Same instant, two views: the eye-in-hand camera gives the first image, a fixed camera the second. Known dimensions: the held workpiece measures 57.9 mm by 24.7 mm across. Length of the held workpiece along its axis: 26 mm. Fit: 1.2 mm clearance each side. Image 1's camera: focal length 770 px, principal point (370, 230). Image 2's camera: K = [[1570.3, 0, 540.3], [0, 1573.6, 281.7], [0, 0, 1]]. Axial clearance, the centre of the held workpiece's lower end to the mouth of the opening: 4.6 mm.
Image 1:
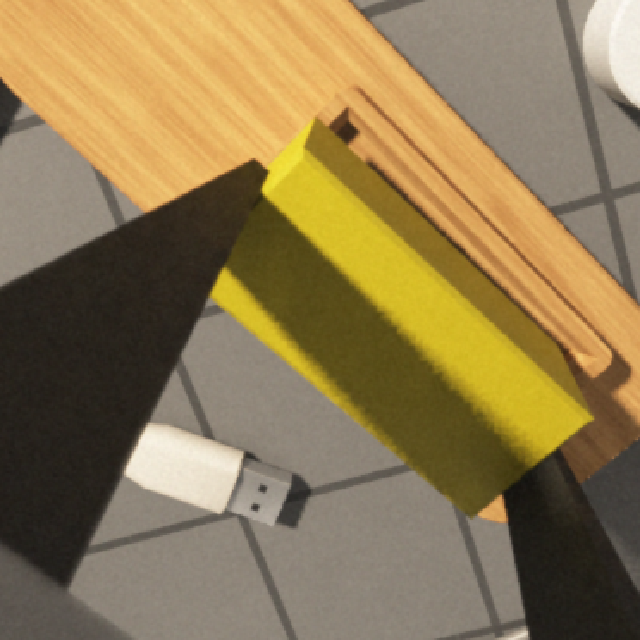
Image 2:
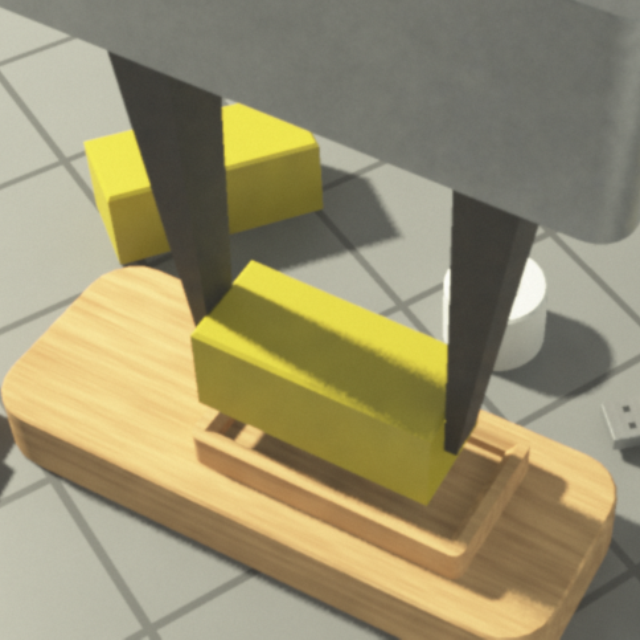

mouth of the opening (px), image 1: (413, 295)
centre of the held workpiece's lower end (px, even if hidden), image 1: (390, 283)
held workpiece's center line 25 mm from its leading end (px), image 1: (394, 349)
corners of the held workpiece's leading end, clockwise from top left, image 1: (316, 123), (548, 343), (455, 423), (224, 219)
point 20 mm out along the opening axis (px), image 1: (418, 341)
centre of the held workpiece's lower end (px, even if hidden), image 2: (338, 415)
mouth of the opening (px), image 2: (361, 437)
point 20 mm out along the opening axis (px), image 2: (359, 381)
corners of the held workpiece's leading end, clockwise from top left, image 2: (258, 334), (472, 428), (424, 503), (204, 403)
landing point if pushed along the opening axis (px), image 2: (339, 428)
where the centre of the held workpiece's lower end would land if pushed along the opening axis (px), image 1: (390, 274)
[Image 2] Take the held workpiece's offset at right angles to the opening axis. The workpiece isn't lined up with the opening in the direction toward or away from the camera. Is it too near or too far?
Too far
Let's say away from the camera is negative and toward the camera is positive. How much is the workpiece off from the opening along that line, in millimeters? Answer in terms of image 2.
-3 mm
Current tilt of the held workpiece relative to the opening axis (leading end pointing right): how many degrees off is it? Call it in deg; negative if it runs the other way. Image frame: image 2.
-1
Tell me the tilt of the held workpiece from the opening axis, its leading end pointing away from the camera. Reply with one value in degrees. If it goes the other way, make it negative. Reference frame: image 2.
+2
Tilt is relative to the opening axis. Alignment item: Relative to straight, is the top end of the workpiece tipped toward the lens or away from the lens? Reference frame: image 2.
The top end is tipped 2° toward the lens.
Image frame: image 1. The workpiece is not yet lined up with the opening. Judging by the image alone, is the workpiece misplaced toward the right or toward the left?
Toward the left
